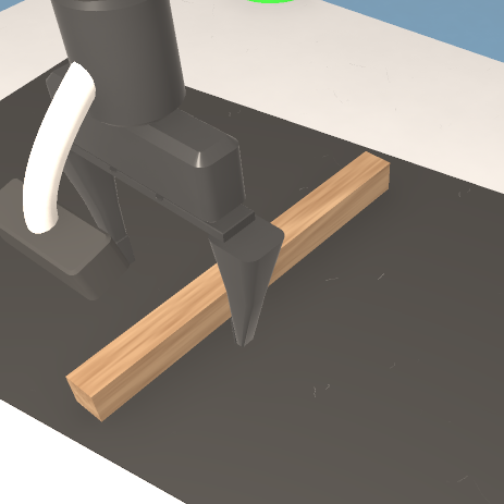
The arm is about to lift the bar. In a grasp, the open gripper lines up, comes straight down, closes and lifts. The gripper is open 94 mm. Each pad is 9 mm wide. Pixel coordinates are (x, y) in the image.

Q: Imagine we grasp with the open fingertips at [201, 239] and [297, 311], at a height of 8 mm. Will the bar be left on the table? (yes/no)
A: no
